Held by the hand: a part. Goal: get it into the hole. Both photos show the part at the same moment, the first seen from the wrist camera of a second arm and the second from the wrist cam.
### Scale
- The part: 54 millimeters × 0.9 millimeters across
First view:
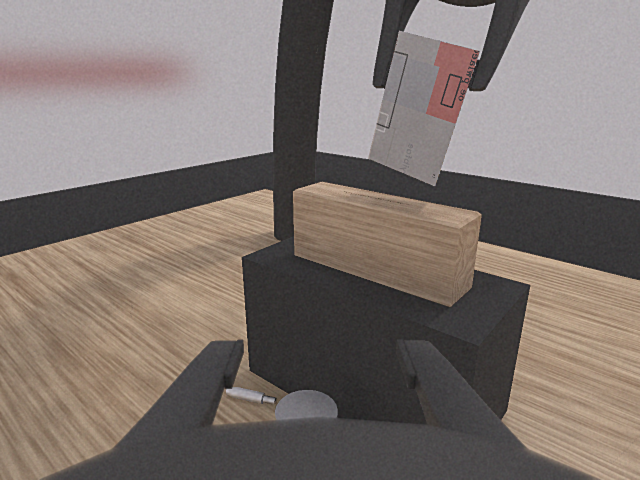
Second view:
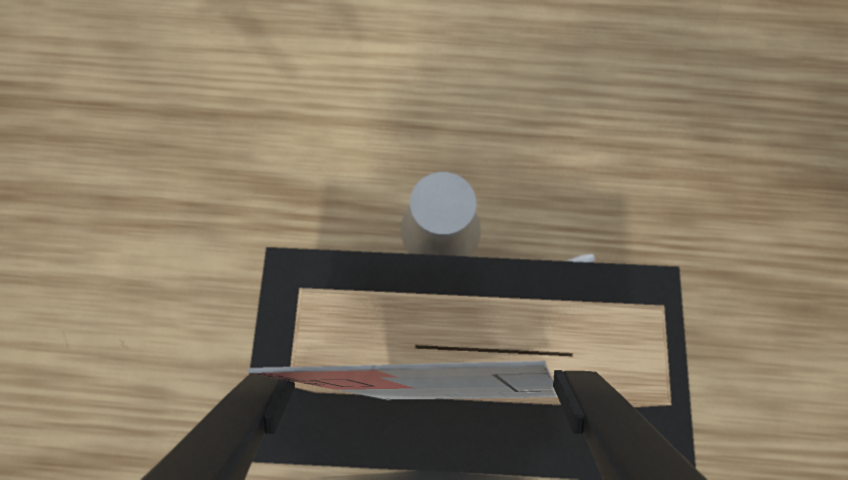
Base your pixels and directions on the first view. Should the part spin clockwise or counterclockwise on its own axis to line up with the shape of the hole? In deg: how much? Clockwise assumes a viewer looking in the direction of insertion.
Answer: clockwise, 3 degrees

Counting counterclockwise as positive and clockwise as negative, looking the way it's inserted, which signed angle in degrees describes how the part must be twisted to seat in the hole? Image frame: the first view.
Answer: -3°

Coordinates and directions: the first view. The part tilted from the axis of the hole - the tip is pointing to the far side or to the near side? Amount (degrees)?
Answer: far side, 8 degrees

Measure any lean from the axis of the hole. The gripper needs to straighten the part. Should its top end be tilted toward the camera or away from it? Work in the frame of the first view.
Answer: away

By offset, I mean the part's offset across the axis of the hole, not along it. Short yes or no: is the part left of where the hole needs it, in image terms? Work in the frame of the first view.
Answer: No

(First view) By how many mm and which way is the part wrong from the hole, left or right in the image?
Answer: 16.4 mm right

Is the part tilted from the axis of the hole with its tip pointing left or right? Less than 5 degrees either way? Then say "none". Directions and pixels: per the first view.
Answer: left

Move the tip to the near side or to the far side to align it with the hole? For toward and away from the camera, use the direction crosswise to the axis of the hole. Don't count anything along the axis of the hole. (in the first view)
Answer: near side

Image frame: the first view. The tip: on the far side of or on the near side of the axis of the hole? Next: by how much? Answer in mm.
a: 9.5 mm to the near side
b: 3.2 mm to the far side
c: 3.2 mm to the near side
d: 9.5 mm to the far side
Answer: d
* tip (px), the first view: [400, 171]
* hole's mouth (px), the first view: [375, 197]
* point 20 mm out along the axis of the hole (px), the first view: [376, 169]
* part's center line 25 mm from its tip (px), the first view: [410, 137]
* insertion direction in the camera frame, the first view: [0.00, 0.93, 0.36]
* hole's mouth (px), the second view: [493, 350]
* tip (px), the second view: [469, 396]
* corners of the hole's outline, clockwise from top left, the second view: [418, 345], [569, 352], [569, 356], [418, 348]
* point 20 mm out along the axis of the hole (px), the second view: [501, 343]
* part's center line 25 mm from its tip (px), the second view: [454, 391]
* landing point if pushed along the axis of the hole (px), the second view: [465, 398]
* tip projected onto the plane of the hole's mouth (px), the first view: [398, 195]

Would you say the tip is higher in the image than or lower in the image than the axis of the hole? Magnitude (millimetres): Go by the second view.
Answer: lower, 16.0 mm

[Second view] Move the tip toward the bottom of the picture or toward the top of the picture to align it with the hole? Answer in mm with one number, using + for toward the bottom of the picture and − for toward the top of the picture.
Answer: -16.0
